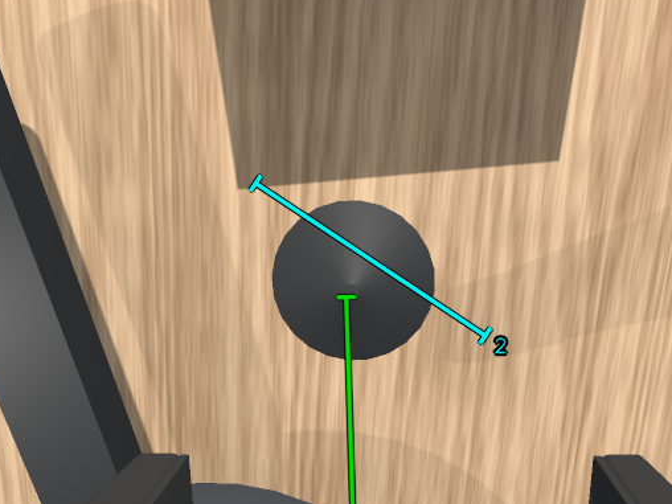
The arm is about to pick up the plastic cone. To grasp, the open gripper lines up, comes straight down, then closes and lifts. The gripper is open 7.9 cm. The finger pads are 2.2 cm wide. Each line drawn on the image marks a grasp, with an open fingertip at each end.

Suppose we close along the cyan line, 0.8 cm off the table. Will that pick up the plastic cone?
No
